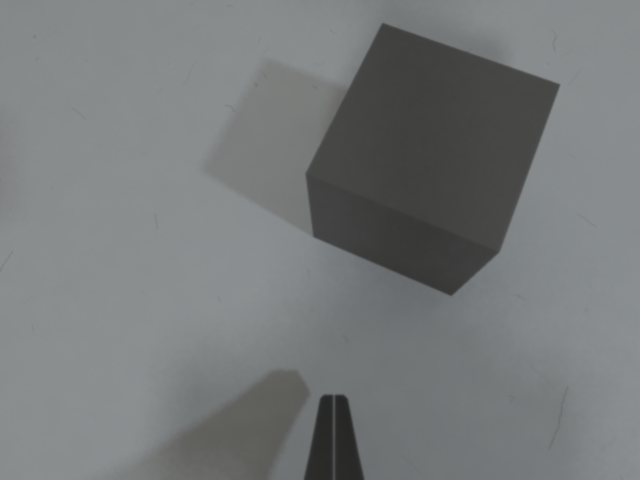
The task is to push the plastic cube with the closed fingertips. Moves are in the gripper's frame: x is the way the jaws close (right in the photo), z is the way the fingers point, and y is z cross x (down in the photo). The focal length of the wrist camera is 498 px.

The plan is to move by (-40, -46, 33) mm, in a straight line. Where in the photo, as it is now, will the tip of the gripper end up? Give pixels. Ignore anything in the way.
(162, 154)

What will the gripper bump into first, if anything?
Nothing
